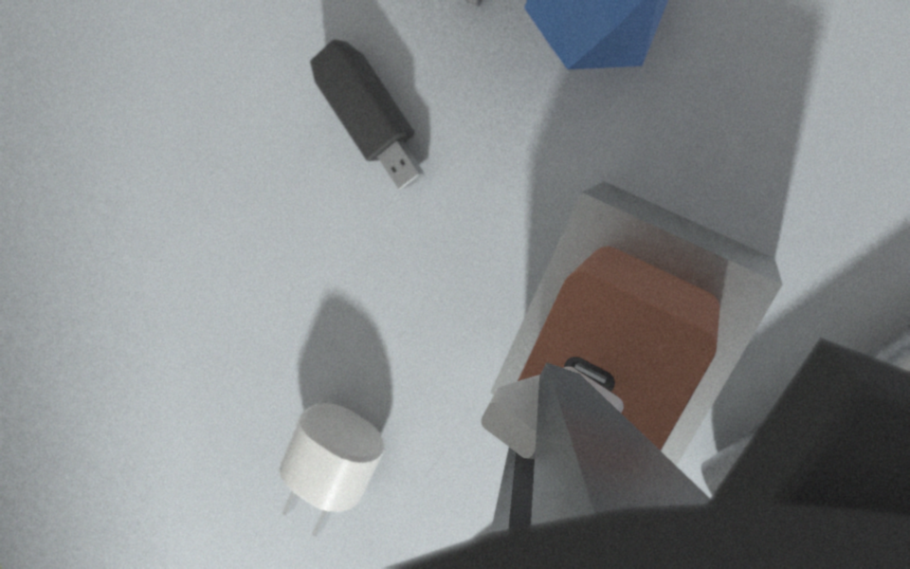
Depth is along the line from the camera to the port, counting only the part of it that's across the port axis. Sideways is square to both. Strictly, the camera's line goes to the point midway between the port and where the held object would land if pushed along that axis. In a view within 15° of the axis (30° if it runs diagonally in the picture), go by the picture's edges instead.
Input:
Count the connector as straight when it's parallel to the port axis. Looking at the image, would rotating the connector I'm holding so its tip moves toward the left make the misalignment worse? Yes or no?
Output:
No

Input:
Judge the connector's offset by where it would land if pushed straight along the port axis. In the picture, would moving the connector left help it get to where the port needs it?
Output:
Yes

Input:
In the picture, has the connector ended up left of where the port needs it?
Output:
No

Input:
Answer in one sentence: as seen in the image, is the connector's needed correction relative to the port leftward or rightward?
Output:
Its needed correction is leftward.

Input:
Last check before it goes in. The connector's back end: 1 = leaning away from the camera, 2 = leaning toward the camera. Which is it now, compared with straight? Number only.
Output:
2
